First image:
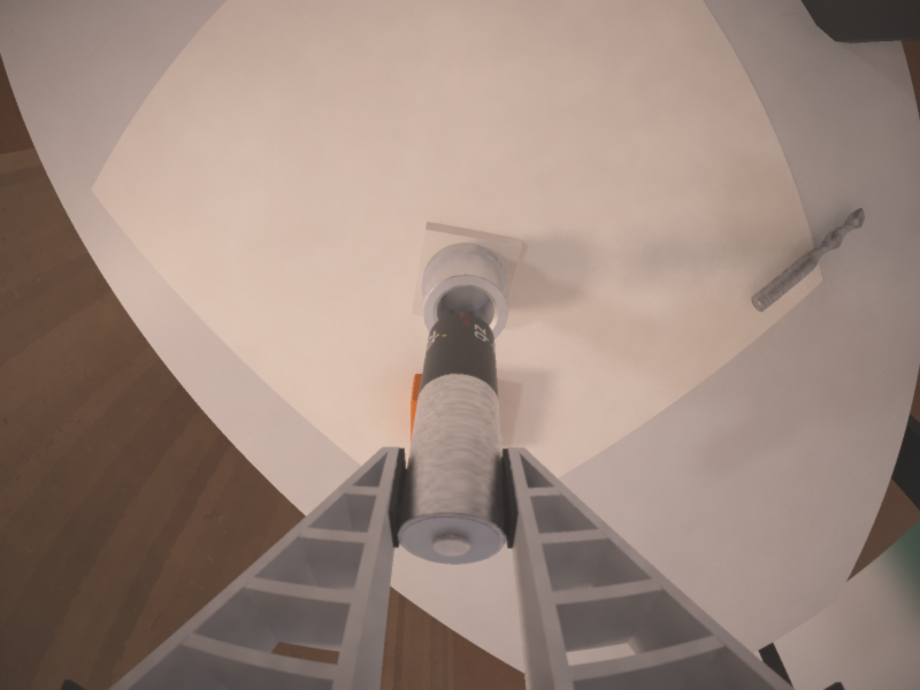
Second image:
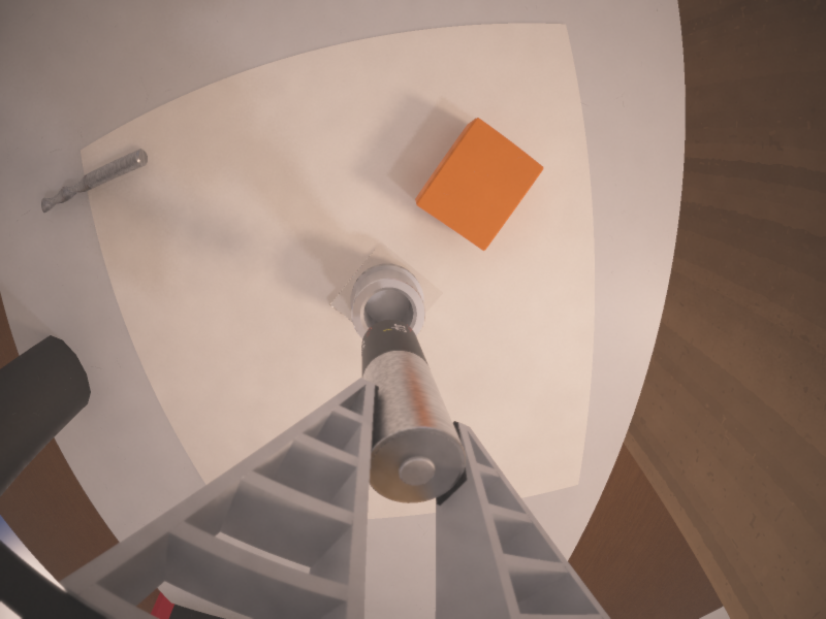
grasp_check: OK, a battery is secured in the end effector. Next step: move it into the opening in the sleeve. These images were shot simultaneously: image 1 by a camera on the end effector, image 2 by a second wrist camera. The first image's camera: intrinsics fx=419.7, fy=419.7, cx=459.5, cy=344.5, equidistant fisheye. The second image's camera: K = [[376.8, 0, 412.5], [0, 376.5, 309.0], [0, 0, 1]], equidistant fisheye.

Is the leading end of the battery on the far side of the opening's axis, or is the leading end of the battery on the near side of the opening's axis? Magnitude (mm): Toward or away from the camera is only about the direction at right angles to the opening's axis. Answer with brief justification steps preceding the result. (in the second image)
The second image: leading end at [389, 346], opening at [388, 315]
The first image: leading end at [461, 341], opening at [465, 314]
Let g be the gap along the axis, d the offset away from the second image's camera, and s the offset to the right in the second image
s ≈ -0.8 mm
In the second image it looks 11.5 mm out along the axis: 0.28 g + 0.96 d + 0.01 s = 11.5
In the first image it looks 8.5 mm out along the axis: 0.48 g - 0.75 d + 0.45 s = 8.5
Solving: g = 25.5 mm, d = 4.5 mm
Answer: far side, 4.5 mm

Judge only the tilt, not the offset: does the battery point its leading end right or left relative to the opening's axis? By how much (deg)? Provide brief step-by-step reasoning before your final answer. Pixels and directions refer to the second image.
Leading end at [389, 346]
50 mm back along its center line: [405, 418]
If it were straight, that would be at [396, 418]
The difference has a component of 8.2 px right
At about 4.01 px/mm, that's 8.2 / 4.01 = 2.0 mm
Its tail end leans asin(2.0 / 50) = 2° that way, so its leading end points left
Answer: left, 2°
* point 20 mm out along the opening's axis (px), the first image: [466, 343]
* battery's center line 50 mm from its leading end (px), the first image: [455, 465]
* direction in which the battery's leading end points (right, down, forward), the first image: [0.03, -0.56, 0.83]
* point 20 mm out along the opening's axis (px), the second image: [390, 329]
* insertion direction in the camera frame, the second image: [-0.09, -0.27, 0.96]
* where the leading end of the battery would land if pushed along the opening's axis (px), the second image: [387, 325]
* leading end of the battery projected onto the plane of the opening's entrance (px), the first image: [460, 304]
